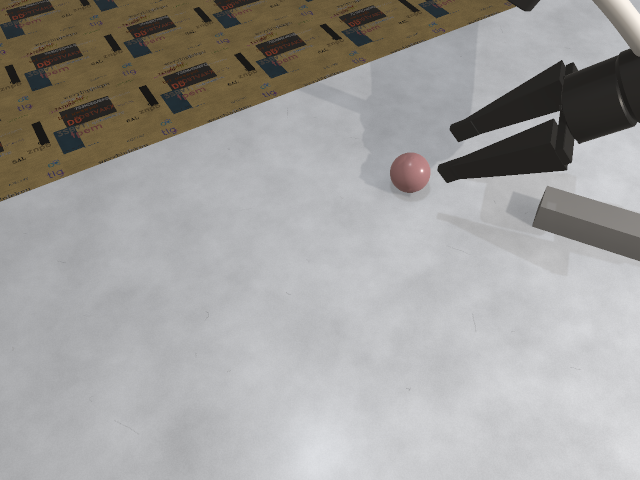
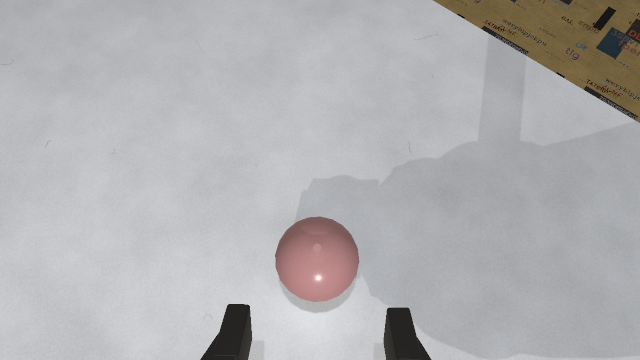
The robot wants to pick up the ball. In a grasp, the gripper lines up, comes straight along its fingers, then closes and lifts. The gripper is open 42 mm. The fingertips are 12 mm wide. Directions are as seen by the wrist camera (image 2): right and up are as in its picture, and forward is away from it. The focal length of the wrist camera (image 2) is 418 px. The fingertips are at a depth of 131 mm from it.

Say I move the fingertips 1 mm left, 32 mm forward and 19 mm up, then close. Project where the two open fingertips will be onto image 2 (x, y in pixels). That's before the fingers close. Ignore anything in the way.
(261, 246) and (369, 249)

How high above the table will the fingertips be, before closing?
25 mm

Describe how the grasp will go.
It's held firmly, and lifts cleanly.
